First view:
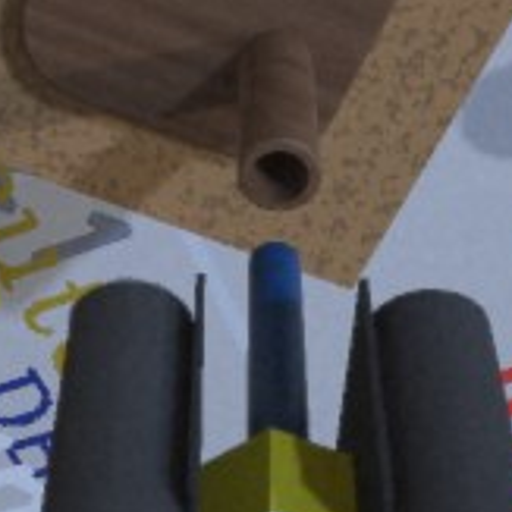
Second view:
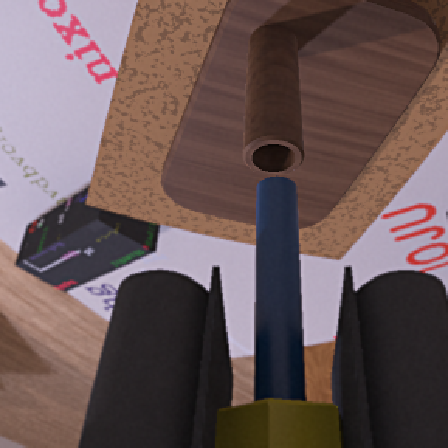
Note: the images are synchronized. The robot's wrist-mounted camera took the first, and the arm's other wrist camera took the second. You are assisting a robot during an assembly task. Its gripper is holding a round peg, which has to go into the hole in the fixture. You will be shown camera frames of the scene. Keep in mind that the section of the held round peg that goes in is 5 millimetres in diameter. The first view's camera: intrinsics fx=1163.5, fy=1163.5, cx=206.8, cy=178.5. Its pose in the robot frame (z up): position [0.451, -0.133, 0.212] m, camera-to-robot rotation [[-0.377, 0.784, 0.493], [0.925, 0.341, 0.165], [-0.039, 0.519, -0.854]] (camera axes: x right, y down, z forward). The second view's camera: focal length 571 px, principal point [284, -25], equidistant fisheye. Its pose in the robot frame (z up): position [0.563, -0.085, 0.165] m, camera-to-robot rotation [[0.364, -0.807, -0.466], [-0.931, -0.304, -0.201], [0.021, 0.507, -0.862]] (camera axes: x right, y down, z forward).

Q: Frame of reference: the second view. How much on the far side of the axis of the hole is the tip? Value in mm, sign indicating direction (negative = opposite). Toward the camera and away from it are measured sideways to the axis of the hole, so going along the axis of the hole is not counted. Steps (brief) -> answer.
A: The second view: tip at [276, 188], hole at [273, 158]
The first view: tip at [274, 262], hole at [279, 177]
Let g be the gap along the axis, d the offset away from the second view's camera, and s the offset to the right in the second view
s ≈ 0.4 mm
In the second view it looks 3.8 mm out along the axis: 0.75 g + 0.66 d = 3.8
In the first view it looks 8.2 mm out along the axis: 0.52 g - 0.85 d - 0.06 s = 8.2
Solving: g = 8.8 mm, d = -4.3 mm
So: -4.3

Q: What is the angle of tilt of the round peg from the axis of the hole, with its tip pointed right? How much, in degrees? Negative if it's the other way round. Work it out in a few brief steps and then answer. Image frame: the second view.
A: Tip at [276, 188]
30 mm back along its center line: [280, 426]
If it were straight, that would be at [280, 426]
The difference has a component of 0.1 px left
At about 10.86 px/mm, that's 0.1 / 10.86 = 0.0 mm
Its back end leans asin(0.0 / 30) = 0° that way
So: 0

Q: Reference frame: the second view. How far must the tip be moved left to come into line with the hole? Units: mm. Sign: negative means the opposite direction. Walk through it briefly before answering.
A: Tip at [276, 188], hole at [273, 158]
Gap along the axis ≈ 8.8 mm
Pushed straight in, it lands at [276, 137]
Its miss has a component of 2.6 px right
Scale that way ≈ 7.31 px/mm
Offset = 2.6 / 7.31 = 0.4 mm
So: +0.4
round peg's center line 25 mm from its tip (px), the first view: [278, 450]
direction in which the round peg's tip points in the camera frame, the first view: [0.04, -0.52, 0.85]
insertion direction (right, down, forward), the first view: [0.04, -0.52, 0.85]
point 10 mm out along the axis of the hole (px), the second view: [274, 216]
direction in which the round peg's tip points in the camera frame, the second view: [-0.02, -0.51, 0.86]
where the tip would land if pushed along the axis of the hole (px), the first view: [273, 212]

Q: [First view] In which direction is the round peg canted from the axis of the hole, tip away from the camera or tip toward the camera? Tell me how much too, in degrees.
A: 0°
